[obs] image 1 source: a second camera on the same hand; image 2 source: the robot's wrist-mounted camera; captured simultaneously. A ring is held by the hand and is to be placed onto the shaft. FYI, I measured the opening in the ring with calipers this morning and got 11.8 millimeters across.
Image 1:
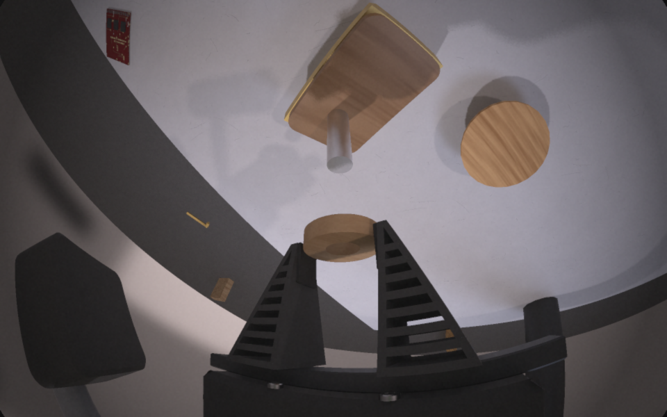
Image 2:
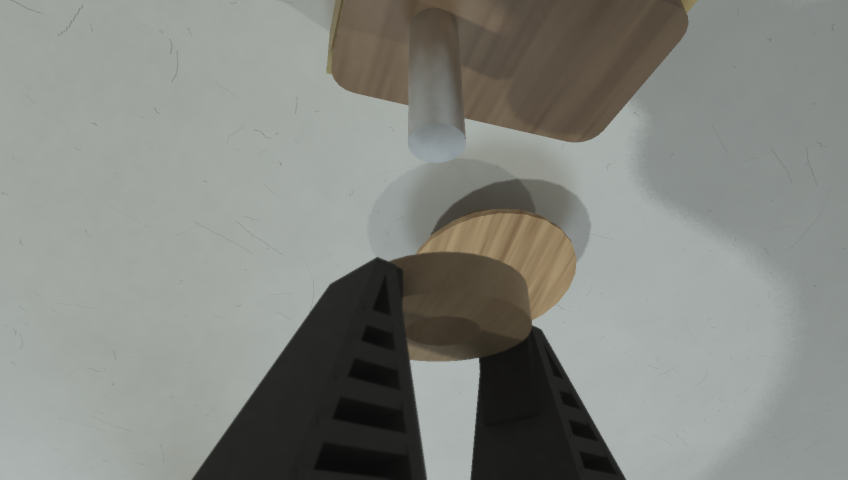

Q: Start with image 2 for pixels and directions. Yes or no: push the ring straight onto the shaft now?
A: Yes. It's lined up and straight, so slide it straight on.
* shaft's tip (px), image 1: (339, 165)
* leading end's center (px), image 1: (342, 232)
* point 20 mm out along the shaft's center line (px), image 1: (341, 204)
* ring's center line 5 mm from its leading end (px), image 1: (342, 245)
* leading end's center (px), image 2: (441, 293)
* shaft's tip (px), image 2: (437, 143)
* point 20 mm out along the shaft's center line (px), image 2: (439, 231)
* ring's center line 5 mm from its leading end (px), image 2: (442, 323)
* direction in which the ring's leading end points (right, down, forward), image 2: [-0.01, -0.85, 0.53]
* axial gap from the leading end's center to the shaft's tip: 31.8 mm
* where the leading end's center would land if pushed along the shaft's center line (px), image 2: (437, 143)
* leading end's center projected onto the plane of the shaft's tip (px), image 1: (339, 165)
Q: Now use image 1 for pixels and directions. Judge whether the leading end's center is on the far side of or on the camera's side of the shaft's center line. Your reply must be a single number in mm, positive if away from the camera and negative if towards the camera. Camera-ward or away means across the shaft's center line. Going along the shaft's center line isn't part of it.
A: 0.0
